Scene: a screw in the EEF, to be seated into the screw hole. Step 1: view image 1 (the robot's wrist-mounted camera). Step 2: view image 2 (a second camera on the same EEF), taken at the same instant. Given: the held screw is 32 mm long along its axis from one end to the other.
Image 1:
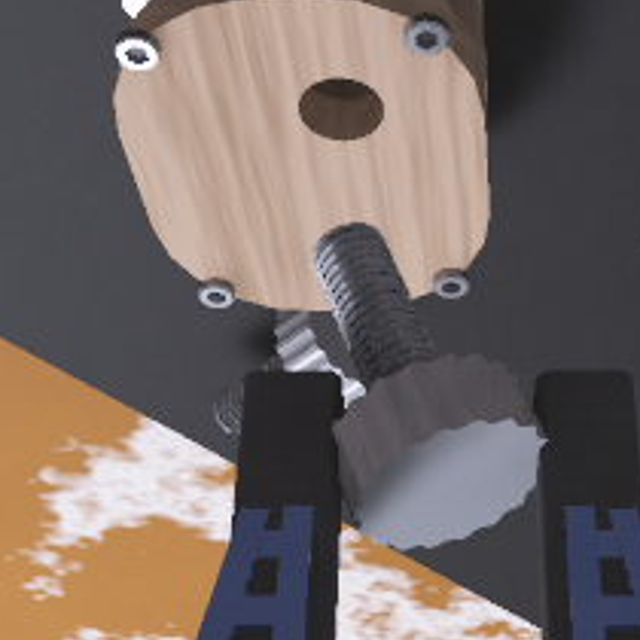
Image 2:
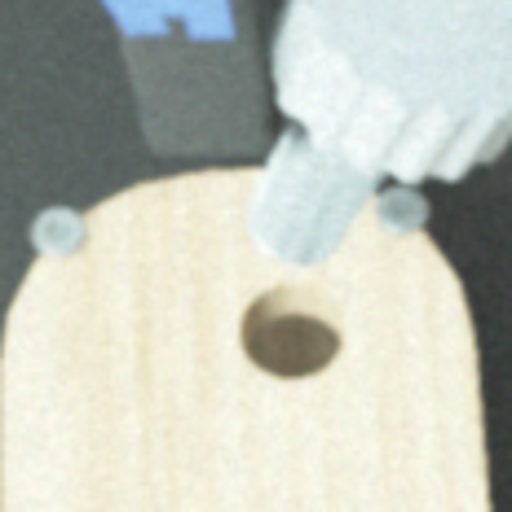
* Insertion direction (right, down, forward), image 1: [0.00, -0.84, 0.54]
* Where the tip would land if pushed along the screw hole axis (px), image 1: (353, 110)
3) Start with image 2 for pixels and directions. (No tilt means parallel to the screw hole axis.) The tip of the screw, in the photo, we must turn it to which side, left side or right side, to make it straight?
right
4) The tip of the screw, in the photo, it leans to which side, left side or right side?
left
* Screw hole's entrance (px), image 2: (292, 331)
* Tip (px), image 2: (293, 225)
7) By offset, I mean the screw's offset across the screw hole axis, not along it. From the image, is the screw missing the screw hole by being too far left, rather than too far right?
No
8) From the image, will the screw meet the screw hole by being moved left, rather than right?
Yes
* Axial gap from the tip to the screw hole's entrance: 20.0 mm
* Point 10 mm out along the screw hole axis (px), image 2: (284, 281)
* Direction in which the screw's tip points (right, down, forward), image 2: [-0.35, 0.30, 0.89]
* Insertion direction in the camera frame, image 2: [0.00, 0.28, 0.96]
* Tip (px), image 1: (346, 248)
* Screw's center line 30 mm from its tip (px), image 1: (447, 474)
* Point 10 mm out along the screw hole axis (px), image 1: (337, 177)
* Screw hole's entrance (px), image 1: (341, 110)
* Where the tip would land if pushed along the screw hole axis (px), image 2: (307, 330)
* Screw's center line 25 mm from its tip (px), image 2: (401, 45)
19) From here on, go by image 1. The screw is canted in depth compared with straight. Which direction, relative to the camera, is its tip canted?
Away from the camera
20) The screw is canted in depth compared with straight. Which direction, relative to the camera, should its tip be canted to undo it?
Toward the camera
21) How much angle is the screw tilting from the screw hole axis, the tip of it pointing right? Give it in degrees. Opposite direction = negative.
-20
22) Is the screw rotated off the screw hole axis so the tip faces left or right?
Left
